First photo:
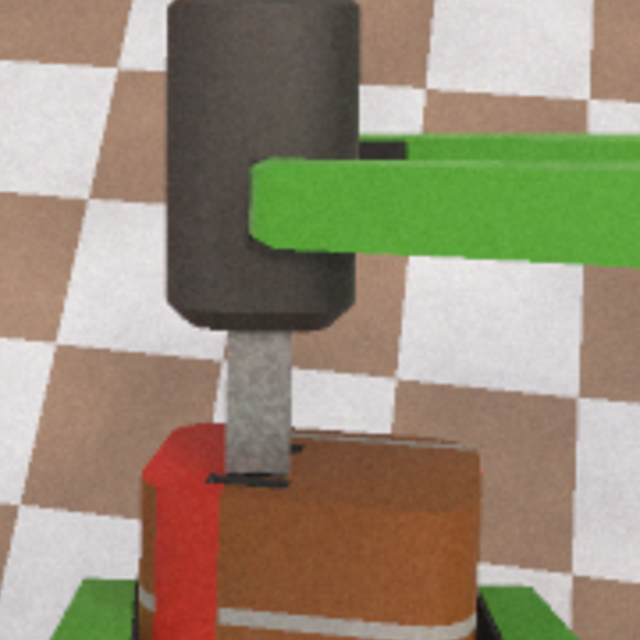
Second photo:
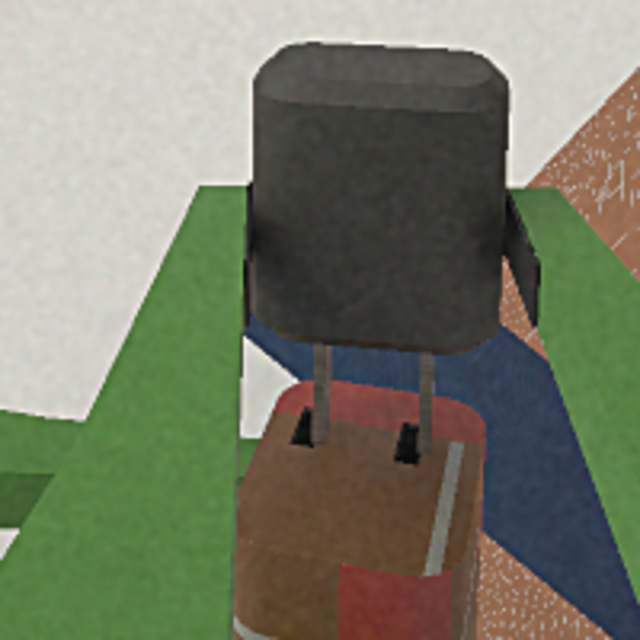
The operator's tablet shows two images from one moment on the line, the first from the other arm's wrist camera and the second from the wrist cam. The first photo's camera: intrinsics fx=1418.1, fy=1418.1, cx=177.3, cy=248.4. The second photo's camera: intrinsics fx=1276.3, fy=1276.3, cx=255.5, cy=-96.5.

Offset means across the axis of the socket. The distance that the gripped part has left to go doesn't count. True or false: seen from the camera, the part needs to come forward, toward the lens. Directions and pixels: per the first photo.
True
